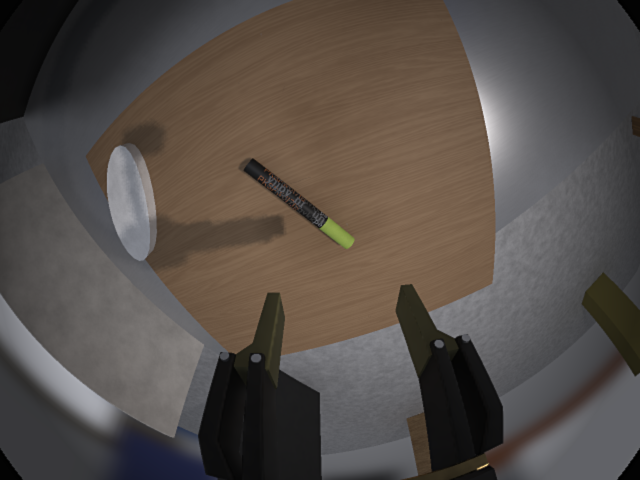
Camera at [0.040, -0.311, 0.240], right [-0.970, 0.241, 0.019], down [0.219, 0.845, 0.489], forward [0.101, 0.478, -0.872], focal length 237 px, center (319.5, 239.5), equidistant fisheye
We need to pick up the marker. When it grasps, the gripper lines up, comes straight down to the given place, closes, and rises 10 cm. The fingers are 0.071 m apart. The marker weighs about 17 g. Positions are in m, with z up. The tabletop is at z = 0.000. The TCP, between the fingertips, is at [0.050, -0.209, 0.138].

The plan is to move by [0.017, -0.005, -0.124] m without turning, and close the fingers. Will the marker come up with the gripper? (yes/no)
no
